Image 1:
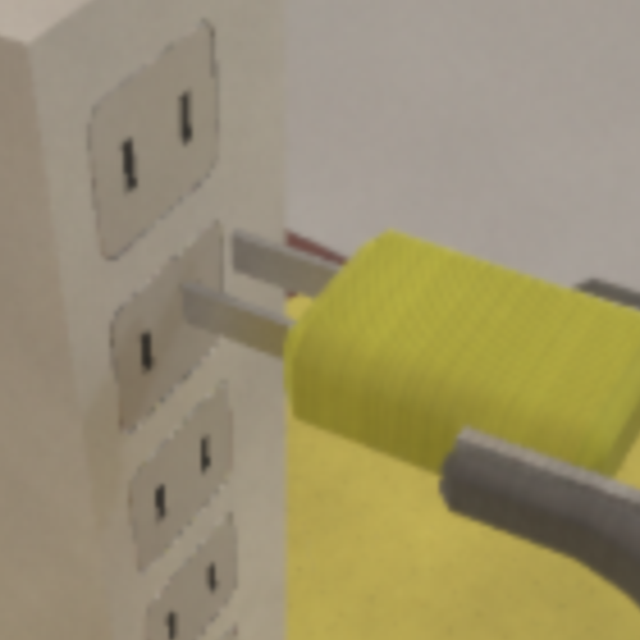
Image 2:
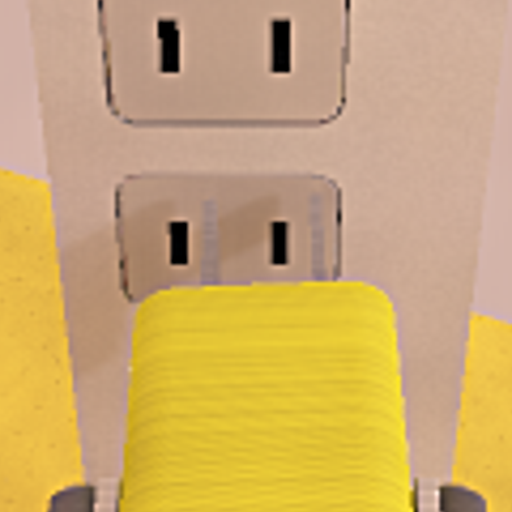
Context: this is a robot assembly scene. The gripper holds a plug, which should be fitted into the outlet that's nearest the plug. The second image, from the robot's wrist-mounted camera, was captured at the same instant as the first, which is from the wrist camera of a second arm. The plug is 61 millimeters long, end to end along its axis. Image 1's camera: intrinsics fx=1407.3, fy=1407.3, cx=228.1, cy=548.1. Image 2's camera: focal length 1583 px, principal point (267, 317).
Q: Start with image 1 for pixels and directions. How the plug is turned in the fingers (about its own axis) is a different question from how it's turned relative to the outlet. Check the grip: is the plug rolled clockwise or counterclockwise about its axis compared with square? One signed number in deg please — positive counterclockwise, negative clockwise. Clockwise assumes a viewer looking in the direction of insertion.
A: 2.9
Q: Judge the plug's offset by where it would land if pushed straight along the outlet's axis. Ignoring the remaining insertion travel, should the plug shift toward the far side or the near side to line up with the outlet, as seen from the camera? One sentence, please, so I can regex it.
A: It should shift toward the far side.
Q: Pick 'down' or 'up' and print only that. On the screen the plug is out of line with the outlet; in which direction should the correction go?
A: down
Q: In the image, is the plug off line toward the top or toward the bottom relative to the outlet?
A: Toward the top
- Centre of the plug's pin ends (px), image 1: (208, 274)
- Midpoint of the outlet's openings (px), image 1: (171, 328)
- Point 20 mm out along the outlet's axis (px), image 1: (294, 373)
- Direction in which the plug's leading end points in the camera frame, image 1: [-0.85, -0.38, 0.36]
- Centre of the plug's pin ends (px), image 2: (263, 215)
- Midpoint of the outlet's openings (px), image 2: (228, 244)
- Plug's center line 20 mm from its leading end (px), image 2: (265, 329)
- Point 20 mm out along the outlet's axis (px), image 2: (225, 353)
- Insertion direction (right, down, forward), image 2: [0.00, -0.68, 0.74]
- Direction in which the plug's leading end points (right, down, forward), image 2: [-0.01, -0.69, 0.72]
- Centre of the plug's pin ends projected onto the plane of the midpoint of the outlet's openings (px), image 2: (263, 196)
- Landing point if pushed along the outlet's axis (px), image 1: (186, 266)
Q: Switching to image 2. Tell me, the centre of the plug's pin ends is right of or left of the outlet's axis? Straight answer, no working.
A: Right
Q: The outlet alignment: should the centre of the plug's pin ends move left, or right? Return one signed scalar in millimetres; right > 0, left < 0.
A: -4.3
